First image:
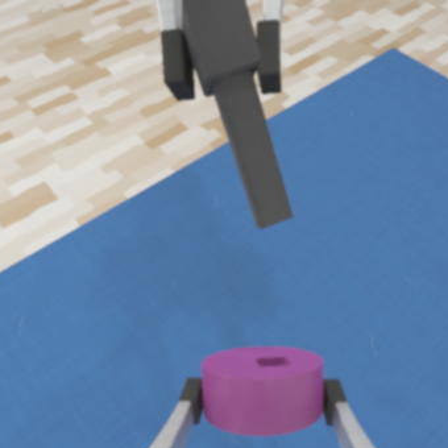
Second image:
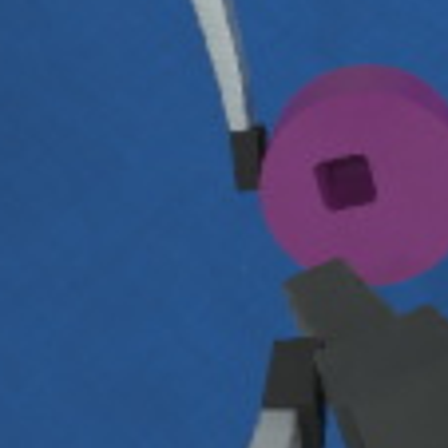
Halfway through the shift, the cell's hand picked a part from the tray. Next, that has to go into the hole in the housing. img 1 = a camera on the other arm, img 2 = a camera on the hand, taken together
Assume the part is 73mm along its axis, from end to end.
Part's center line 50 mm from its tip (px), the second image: (388, 381)
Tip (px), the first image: (274, 222)
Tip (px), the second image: (323, 298)
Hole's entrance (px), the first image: (273, 361)
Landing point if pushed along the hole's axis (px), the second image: (338, 179)
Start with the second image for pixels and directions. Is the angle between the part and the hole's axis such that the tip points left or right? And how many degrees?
Left, 13 deg
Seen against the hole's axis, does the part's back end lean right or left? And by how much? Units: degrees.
Right, 13 deg
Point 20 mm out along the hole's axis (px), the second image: (341, 217)
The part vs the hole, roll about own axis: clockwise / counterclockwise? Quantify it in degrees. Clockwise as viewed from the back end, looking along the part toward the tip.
Counterclockwise, 4 deg
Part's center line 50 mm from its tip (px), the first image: (232, 84)
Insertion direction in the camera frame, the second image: [0.00, -0.38, 0.92]
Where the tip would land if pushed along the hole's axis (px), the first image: (277, 362)
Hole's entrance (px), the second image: (345, 182)
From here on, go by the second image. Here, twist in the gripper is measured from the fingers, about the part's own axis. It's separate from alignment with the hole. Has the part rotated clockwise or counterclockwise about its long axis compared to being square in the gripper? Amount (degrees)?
Counterclockwise, 18 deg
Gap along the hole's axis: 59 mm
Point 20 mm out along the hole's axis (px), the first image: (272, 316)
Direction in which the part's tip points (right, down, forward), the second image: [-0.26, -0.12, 0.96]
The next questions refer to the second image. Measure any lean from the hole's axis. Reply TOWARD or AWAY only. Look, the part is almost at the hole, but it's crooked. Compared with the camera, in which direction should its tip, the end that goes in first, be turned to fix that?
TOWARD
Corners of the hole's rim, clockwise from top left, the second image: (311, 163), (366, 151), (379, 201), (325, 213)
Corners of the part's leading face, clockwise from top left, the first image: (255, 227), (285, 216), (295, 216), (262, 229)
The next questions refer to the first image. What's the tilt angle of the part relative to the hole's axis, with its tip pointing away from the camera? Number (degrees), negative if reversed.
14
